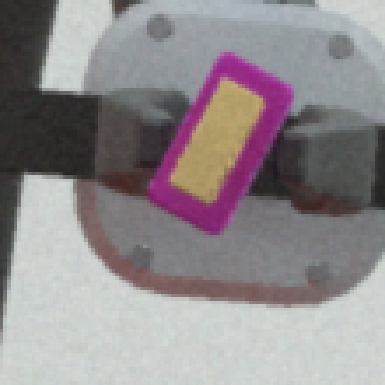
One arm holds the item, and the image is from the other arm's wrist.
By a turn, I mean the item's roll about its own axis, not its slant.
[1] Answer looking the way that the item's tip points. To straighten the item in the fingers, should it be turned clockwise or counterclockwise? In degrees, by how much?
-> clockwise, 23°
